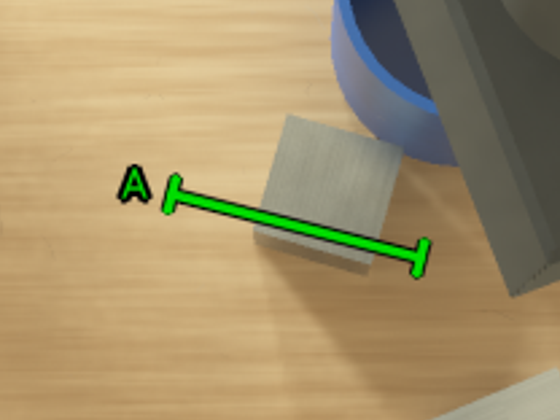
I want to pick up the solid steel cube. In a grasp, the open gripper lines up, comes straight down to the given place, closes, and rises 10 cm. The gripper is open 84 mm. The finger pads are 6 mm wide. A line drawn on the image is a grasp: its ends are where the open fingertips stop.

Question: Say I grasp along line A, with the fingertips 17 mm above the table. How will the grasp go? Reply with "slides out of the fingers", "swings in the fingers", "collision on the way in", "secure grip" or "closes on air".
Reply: secure grip
